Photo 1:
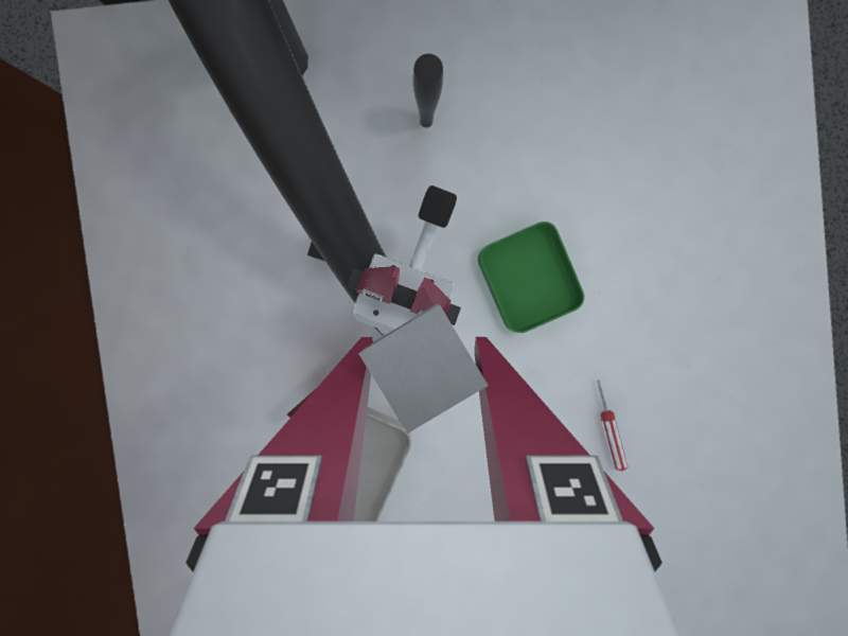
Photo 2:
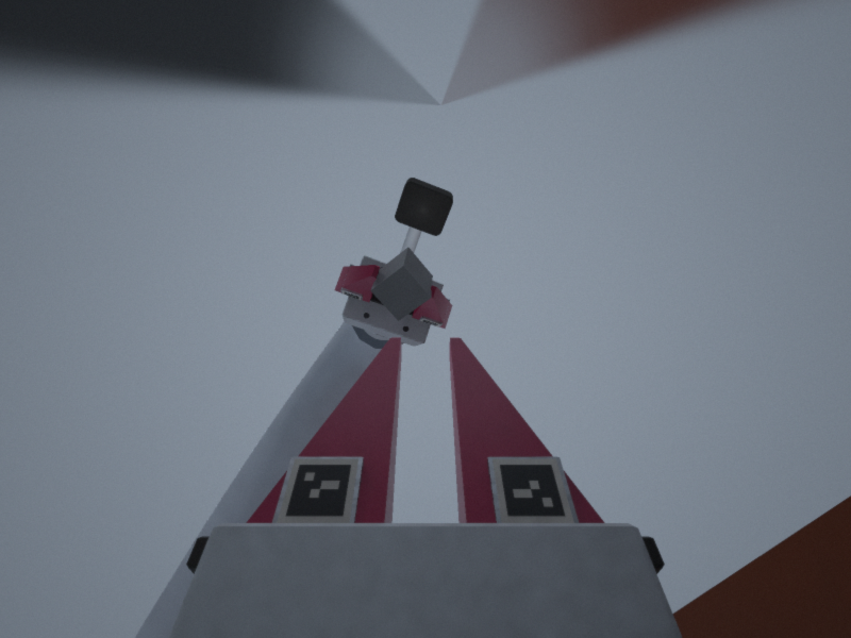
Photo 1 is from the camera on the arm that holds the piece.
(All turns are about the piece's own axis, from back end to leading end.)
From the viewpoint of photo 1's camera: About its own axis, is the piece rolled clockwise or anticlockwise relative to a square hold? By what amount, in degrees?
anticlockwise, 31°
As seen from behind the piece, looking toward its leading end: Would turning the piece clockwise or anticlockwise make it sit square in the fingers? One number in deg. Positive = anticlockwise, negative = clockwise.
-31
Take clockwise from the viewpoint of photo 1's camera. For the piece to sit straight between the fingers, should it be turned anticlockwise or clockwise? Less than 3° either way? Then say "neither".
clockwise
